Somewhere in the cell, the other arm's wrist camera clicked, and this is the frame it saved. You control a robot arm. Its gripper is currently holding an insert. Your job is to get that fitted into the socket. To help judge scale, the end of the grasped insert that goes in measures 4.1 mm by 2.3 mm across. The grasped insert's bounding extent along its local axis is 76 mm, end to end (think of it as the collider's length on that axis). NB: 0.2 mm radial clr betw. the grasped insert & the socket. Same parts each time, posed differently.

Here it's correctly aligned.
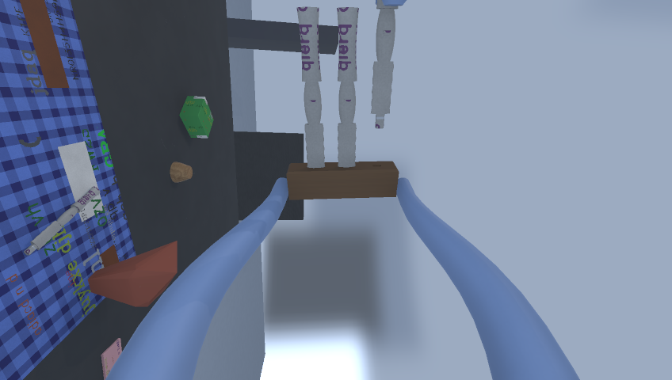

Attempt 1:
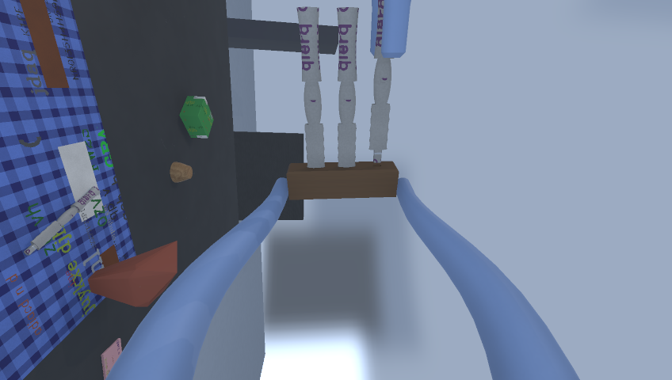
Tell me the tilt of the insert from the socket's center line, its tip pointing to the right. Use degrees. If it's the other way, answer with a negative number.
0

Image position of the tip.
(377,161)

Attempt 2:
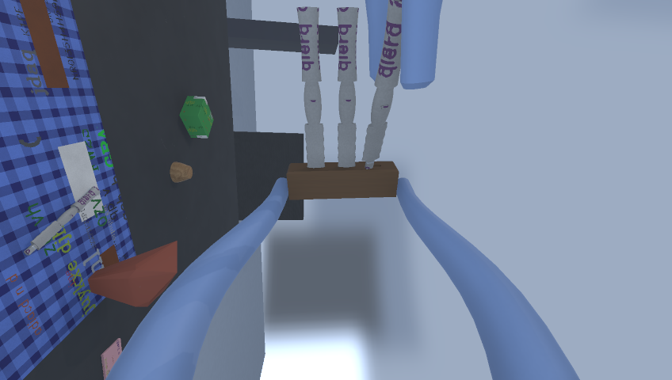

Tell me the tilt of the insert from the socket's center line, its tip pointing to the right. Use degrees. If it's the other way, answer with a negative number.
-6

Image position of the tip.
(368,167)

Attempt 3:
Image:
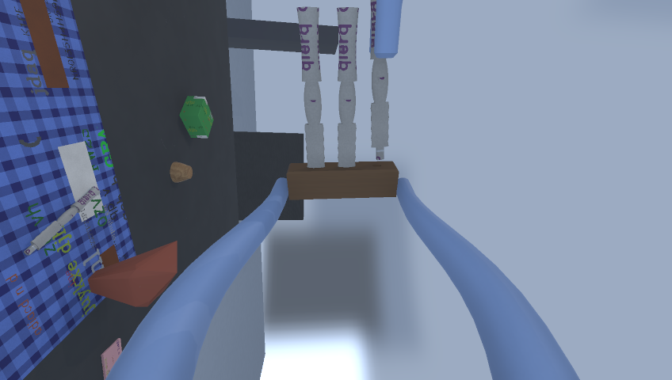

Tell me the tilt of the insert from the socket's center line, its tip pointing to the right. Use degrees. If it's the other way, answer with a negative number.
4

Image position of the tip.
(379,159)

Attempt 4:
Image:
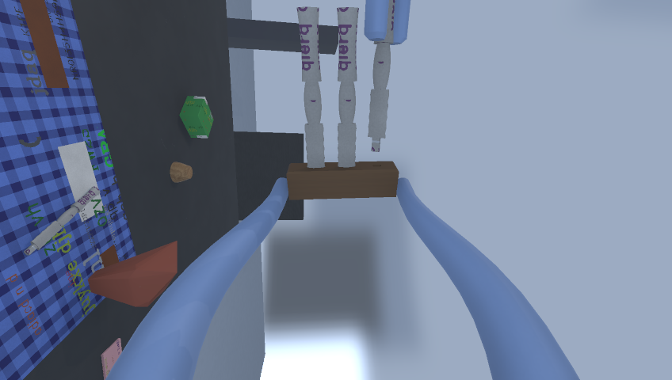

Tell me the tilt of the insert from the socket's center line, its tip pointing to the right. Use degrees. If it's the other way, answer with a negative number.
-1

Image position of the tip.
(375,151)

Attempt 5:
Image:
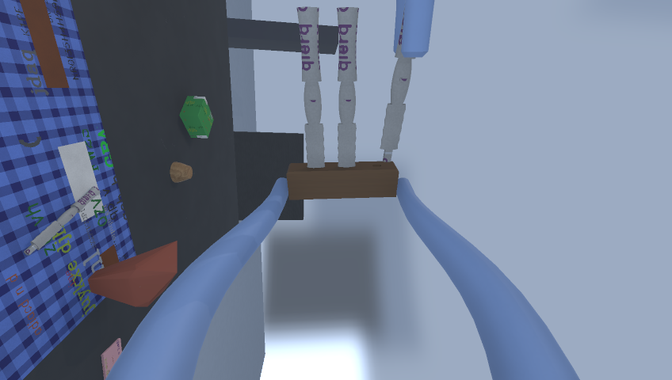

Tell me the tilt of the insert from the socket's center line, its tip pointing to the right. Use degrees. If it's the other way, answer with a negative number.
-5

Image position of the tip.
(386,160)

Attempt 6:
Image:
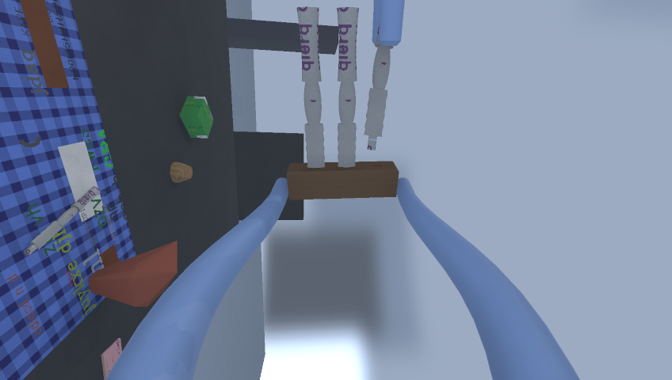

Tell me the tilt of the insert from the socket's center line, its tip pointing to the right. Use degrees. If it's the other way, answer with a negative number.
-4

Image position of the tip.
(371,149)

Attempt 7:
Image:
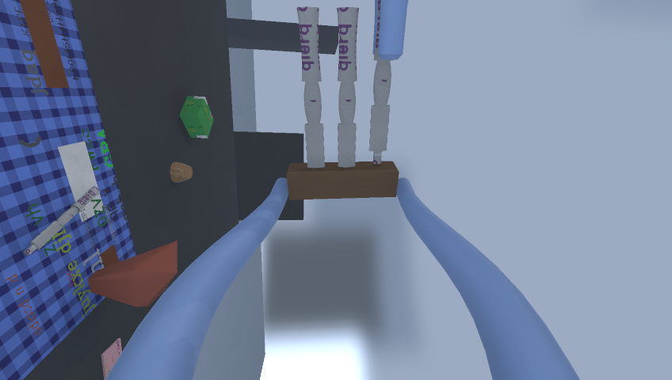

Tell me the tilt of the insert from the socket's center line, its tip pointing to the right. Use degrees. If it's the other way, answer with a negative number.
0

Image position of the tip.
(376,163)
